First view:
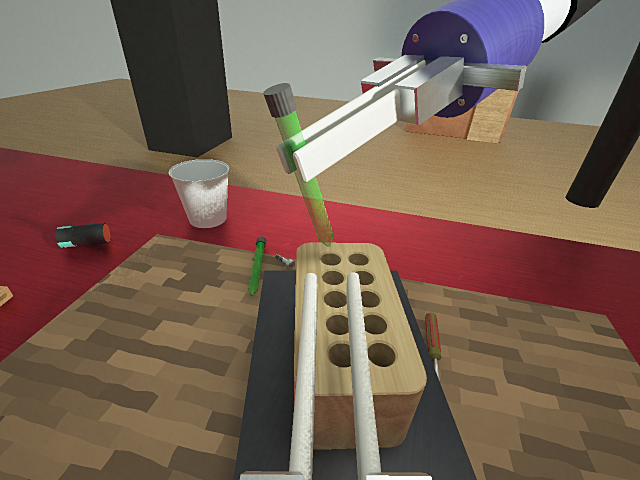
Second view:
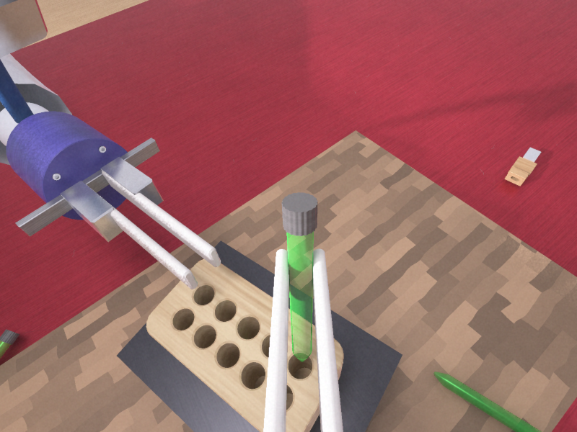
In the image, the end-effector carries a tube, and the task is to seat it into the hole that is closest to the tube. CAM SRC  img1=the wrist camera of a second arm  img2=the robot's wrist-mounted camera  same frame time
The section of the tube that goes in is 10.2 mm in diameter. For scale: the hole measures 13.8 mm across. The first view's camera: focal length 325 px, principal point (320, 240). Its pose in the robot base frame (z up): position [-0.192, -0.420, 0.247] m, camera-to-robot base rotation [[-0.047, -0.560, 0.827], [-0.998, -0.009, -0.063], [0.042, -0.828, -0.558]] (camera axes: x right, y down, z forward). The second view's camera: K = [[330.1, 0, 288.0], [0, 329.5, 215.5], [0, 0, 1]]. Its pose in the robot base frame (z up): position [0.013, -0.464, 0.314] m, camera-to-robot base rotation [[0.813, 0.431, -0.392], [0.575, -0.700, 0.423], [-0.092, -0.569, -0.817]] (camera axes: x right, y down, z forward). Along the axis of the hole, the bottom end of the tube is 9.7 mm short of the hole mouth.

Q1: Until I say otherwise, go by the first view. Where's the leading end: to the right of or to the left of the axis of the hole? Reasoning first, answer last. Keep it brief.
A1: Leading end at (328, 245), hole at (330, 258)
Gap along the axis ≈ 9.7 mm
Pushed straight in, it lands at (327, 257)
Its miss has a component of 3.0 px to the left
Scale that way ≈ 1.49 px/mm
Offset = 3.0 / 1.49 = 2.0 mm
=> Left

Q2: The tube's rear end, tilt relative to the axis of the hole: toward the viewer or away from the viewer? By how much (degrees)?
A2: Toward, 11 deg

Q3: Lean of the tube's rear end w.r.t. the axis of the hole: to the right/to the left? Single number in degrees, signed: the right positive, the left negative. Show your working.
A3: Leading end at (328, 245)
50 mm back along its center line: (308, 183)
If it were straight, that would be at (333, 174)
The difference has a component of 24.6 px to the left
At about 1.77 px/mm, that's 24.6 / 1.77 = 13.9 mm
Its rear end leans asin(13.9 / 50) = 16° that way, so its leading end points to the right
=> -16
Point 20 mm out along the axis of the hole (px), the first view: (332, 233)
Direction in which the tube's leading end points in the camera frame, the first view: [0.25, 0.70, 0.66]
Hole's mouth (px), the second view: (300, 365)
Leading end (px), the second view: (302, 359)
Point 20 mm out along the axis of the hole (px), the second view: (297, 357)
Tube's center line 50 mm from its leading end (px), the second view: (301, 298)
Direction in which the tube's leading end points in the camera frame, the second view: [0.03, 0.81, 0.59]
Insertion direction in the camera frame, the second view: [0.09, 0.57, 0.82]
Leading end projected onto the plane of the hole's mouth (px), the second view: (303, 363)
